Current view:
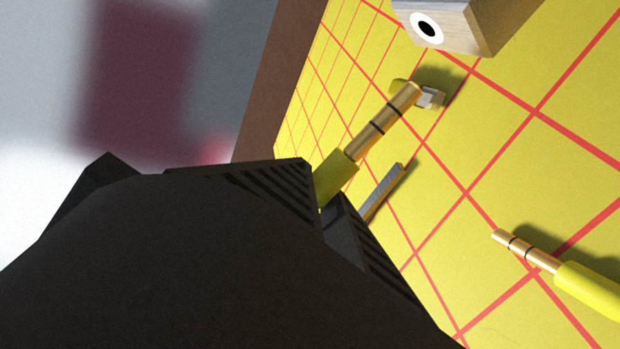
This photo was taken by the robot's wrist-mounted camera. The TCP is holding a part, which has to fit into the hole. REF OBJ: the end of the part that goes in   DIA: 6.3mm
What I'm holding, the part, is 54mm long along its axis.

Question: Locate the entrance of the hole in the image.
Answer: (426, 28)
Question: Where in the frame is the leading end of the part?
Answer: (416, 86)
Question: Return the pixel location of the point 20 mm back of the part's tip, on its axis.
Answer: (370, 134)
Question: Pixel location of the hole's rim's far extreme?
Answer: (423, 32)
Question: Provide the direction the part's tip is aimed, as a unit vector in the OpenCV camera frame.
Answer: [0.67, -0.72, -0.20]
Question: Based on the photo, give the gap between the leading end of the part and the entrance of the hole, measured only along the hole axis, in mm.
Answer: 16
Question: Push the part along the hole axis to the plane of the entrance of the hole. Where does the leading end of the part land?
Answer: (452, 45)
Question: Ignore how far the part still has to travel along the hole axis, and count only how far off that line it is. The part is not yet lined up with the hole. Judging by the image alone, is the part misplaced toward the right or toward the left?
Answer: Toward the right
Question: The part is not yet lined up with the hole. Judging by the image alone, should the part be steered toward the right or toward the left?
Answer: Toward the left
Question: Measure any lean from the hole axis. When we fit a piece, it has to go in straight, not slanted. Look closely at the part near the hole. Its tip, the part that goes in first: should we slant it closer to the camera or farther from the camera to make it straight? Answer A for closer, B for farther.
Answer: B
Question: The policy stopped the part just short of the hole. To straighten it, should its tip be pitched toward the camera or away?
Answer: Its tip should be pitched away from the camera.
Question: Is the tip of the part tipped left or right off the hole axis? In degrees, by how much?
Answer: 1.9 deg right
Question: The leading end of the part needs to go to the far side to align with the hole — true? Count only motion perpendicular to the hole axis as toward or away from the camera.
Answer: Yes
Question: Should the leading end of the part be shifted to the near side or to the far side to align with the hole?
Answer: Far side
